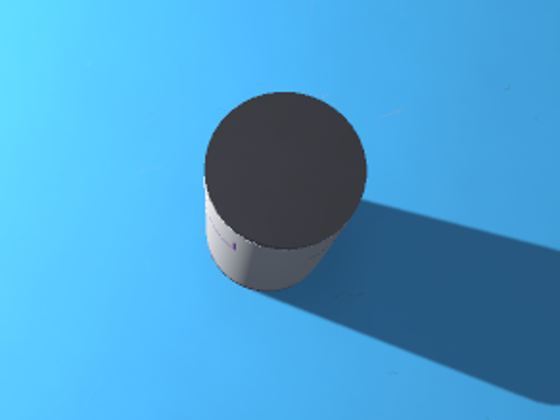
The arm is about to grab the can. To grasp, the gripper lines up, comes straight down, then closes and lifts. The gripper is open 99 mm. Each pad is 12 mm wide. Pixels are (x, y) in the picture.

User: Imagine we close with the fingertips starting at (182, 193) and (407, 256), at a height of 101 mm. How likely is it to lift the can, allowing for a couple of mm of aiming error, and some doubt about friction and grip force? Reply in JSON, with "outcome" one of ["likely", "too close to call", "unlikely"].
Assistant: {"outcome": "too close to call"}
